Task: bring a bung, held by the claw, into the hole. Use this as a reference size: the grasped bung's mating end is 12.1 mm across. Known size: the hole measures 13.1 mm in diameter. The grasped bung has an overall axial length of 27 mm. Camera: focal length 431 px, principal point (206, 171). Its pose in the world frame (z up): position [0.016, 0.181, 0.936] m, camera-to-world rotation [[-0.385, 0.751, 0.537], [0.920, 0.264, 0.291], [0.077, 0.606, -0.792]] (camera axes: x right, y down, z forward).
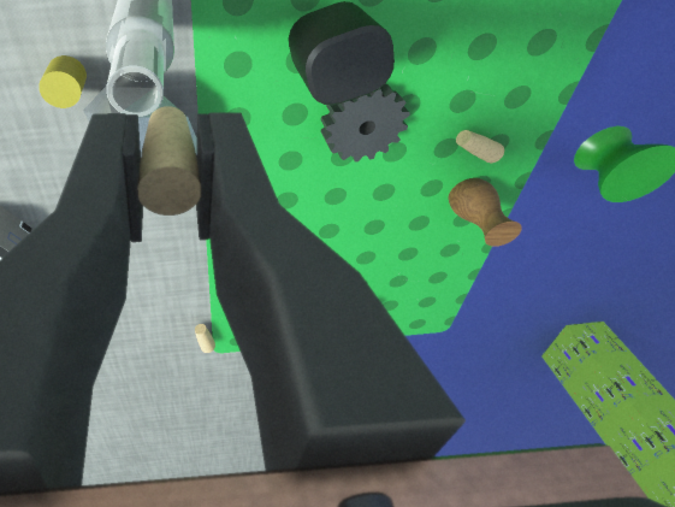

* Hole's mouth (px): (135, 93)
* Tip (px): (168, 123)
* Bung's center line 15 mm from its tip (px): (168, 158)
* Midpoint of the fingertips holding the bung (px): (168, 158)
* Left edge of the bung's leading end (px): (149, 121)
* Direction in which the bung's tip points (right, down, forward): [-0.08, -0.61, 0.79]
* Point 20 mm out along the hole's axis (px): (130, 129)
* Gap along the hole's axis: 21.5 mm
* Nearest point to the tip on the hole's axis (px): (130, 132)
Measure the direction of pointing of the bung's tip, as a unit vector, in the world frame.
[0.00, 0.00, -1.00]
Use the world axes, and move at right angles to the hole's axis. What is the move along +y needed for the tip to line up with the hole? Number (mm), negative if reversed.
-8.0
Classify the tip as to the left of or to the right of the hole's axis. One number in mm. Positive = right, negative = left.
9.2
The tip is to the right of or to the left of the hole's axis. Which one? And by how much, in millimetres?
9.2 mm right
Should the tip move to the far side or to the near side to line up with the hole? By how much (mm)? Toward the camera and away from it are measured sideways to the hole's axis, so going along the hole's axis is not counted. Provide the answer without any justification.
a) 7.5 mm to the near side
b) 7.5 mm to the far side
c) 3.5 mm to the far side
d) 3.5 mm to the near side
c
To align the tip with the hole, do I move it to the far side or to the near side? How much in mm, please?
3.5 mm to the far side
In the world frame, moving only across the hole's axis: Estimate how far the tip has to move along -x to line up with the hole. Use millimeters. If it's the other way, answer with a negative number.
-5.8
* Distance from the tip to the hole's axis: 9.9 mm
